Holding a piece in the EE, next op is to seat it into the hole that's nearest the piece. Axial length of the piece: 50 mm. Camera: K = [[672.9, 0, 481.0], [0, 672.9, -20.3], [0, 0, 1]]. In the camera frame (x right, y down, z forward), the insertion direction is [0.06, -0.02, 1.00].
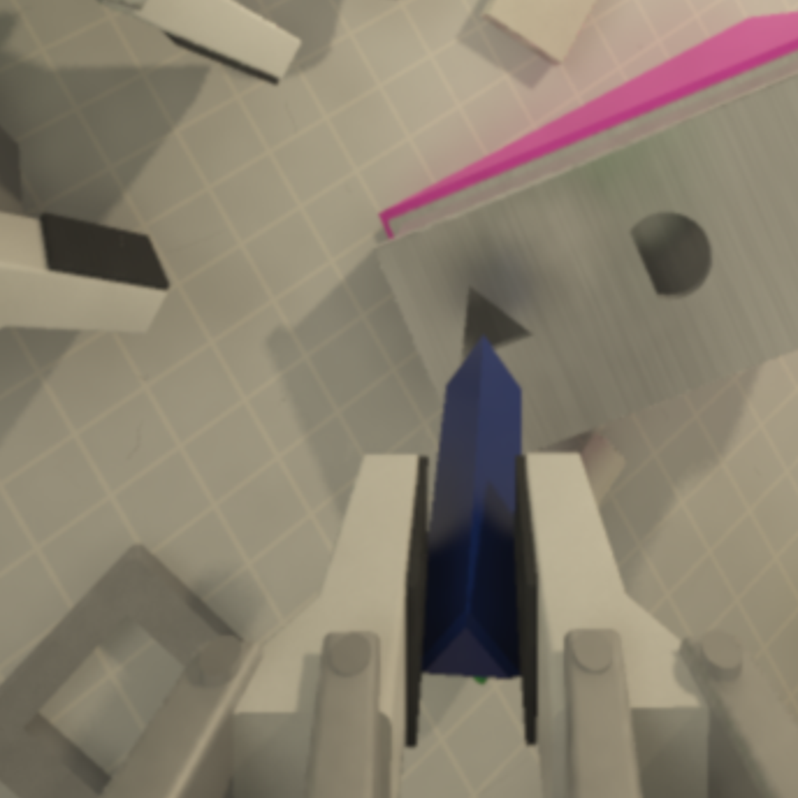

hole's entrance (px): [487, 328]
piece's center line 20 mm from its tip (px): [478, 457]
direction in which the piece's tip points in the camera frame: [0.05, -0.31, 0.95]
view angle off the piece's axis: 47.7 degrees
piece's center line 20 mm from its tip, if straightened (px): [477, 429]
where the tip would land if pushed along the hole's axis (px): [487, 329]
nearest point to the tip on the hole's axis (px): [484, 364]

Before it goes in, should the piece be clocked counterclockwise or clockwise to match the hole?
counterclockwise

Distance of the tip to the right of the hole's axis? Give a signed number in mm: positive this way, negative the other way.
-0.1

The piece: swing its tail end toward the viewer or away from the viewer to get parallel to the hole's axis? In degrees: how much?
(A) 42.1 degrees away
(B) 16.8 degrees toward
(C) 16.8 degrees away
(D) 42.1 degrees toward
B

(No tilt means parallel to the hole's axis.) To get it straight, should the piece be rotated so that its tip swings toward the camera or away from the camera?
Away from the camera

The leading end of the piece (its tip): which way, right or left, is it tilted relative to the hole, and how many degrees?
Left, 1.8°

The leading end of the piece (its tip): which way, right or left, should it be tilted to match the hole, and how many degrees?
Right, 1.8°
